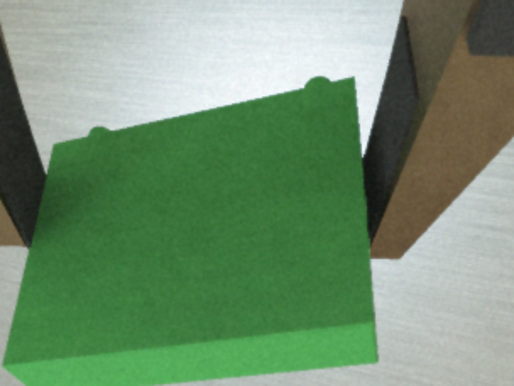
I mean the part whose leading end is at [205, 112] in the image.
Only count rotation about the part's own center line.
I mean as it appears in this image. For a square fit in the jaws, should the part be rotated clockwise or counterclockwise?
Clockwise

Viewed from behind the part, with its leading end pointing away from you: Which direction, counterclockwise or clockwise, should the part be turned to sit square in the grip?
Clockwise

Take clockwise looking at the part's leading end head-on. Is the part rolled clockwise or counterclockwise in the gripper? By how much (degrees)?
16.7° clockwise

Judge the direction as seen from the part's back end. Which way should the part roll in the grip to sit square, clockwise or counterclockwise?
Clockwise
